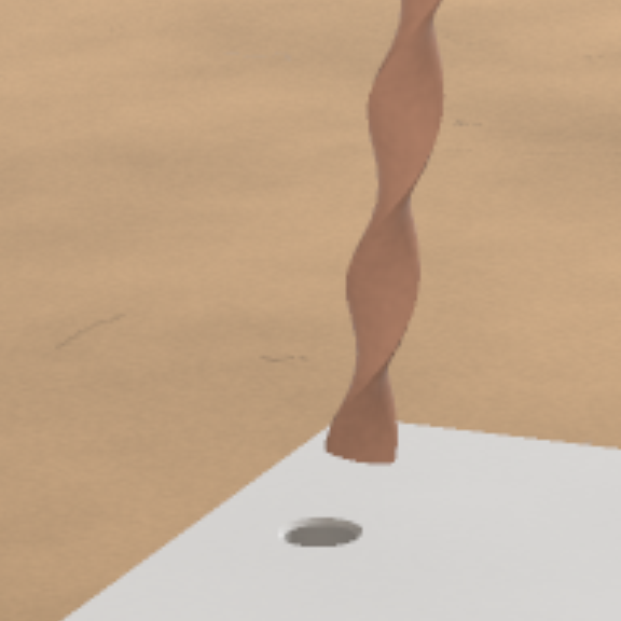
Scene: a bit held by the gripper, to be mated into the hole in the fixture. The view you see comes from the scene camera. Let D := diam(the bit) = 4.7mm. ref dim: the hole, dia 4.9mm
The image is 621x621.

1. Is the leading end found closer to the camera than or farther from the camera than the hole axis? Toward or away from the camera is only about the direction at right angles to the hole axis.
Closer
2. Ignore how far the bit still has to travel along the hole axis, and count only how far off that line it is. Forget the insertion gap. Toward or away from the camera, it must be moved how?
Away from the camera
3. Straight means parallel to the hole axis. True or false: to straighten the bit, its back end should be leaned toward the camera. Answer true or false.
false
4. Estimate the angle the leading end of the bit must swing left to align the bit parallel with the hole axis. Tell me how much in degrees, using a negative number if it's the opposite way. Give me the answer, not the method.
-6.9
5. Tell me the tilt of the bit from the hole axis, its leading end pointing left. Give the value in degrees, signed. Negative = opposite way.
6.9
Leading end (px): [359, 455]
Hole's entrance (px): [320, 532]
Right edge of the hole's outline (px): [357, 531]
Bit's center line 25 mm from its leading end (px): [407, 89]
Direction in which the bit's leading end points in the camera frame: [-0.05, 0.87, 0.50]
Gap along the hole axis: 6 mm
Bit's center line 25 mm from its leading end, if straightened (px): [357, 75]
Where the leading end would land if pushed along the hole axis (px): [360, 544]
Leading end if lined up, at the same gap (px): [319, 443]
